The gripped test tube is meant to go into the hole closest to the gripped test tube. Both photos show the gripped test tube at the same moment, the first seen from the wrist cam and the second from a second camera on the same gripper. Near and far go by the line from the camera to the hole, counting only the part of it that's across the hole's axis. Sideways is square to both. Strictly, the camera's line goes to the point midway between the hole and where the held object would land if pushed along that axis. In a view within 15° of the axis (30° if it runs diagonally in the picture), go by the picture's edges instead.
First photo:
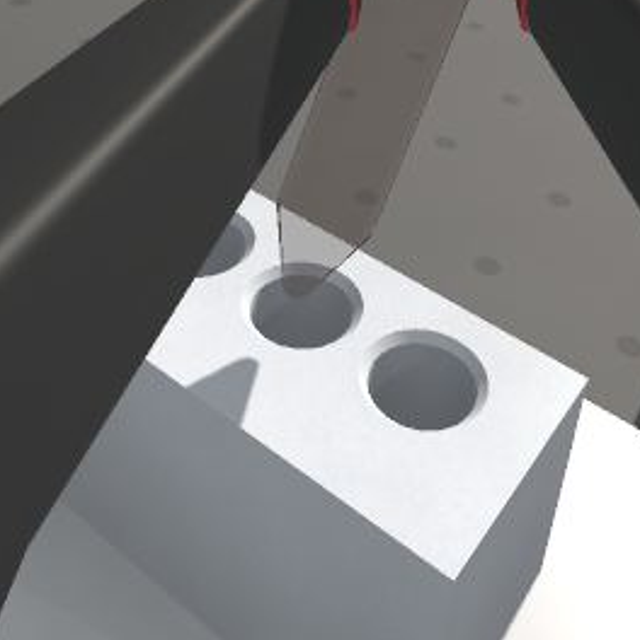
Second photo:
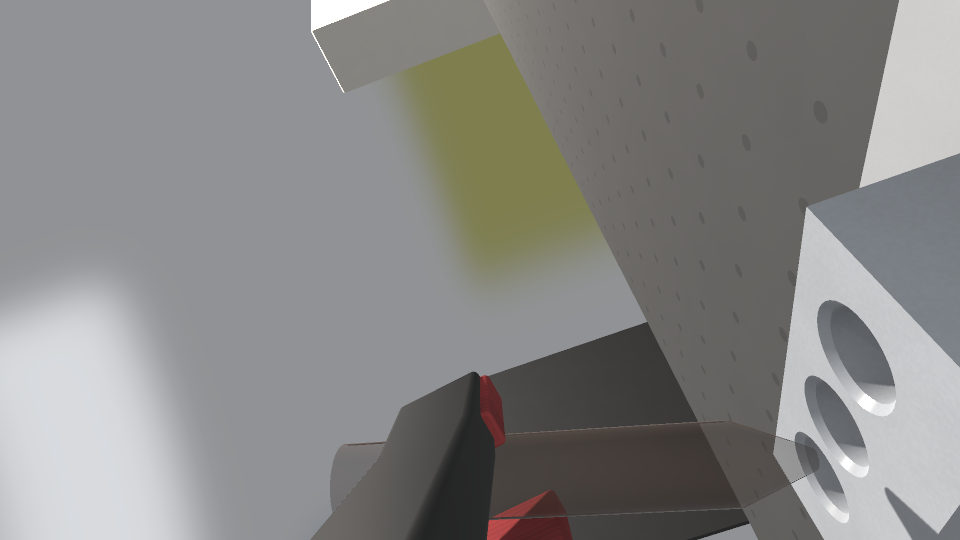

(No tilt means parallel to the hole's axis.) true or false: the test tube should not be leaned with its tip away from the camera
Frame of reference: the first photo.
false
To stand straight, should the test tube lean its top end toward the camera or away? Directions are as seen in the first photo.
toward
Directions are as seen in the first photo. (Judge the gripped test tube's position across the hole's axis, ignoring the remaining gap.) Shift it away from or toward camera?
Away
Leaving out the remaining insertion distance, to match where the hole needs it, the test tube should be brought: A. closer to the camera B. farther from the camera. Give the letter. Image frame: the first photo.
B
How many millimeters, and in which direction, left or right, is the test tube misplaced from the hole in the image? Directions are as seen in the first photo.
1.4 mm, left
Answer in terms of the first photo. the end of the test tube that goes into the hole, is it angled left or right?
left
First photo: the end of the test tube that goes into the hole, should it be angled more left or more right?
right
